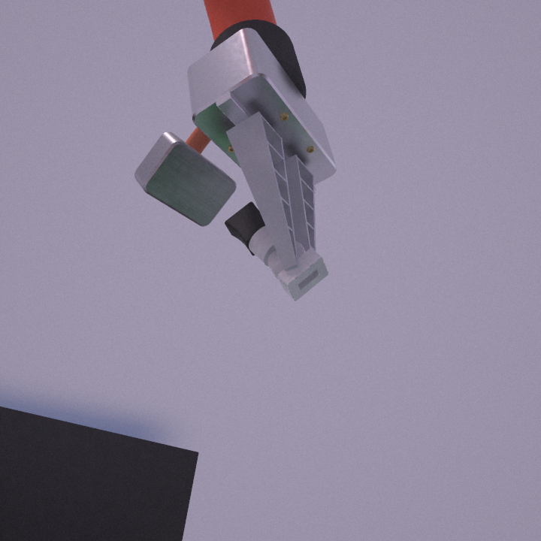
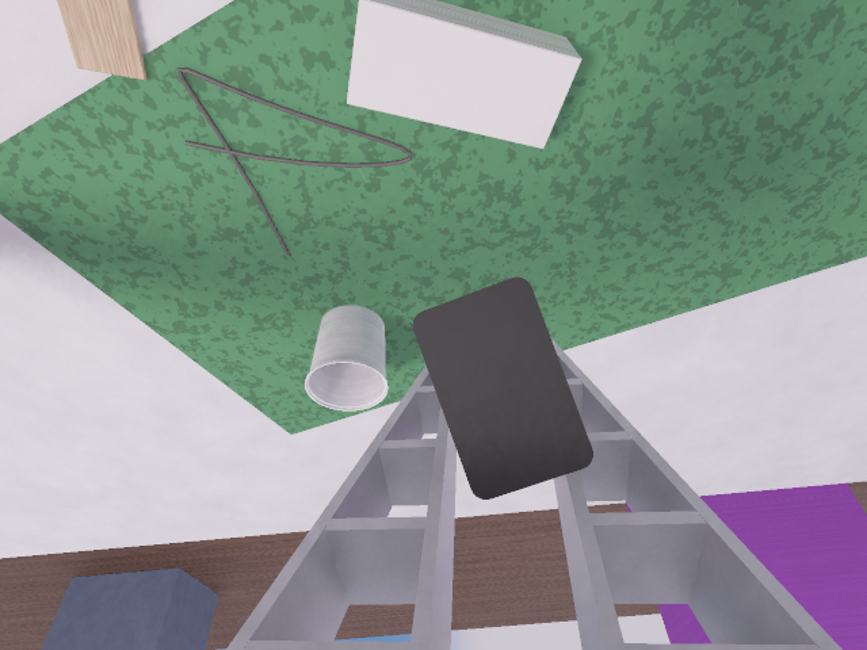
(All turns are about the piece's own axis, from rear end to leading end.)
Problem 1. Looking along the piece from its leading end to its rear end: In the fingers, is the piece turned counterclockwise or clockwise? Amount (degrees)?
Clockwise, 16 deg
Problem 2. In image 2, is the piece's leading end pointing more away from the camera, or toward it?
Away
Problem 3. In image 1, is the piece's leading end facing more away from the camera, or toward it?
Toward
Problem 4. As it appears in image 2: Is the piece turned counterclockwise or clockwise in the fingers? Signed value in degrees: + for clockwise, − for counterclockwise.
-16
